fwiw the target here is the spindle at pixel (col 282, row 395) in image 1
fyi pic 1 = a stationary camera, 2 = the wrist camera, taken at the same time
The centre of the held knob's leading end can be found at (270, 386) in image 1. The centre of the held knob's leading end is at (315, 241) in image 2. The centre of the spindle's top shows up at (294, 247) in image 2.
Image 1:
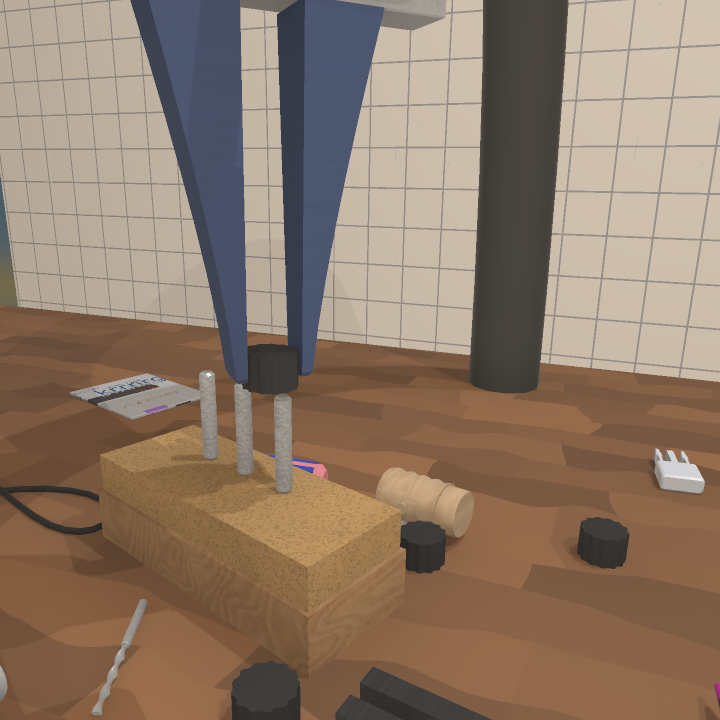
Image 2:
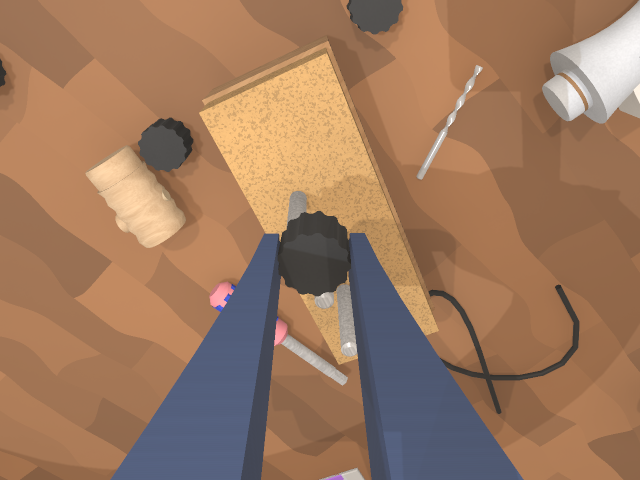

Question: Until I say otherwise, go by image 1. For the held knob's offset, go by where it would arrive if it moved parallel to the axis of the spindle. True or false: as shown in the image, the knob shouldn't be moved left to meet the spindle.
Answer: True
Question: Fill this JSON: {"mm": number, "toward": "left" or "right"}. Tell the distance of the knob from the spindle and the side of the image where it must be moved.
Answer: {"mm": 4.4, "toward": "right"}
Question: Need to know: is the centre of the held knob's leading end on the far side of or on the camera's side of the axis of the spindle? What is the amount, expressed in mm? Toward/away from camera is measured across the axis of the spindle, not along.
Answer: Camera's side, 6.9 mm
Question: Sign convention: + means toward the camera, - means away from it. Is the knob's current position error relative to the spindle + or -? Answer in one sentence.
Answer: The error is +.
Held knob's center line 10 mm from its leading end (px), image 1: (270, 359)
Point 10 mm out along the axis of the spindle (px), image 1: (282, 370)
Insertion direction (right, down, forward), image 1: [-0.02, 0.96, 0.28]
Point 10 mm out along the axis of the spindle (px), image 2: (293, 263)
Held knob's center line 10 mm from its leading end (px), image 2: (314, 259)
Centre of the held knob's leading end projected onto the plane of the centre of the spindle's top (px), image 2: (315, 232)
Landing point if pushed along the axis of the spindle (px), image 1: (270, 402)
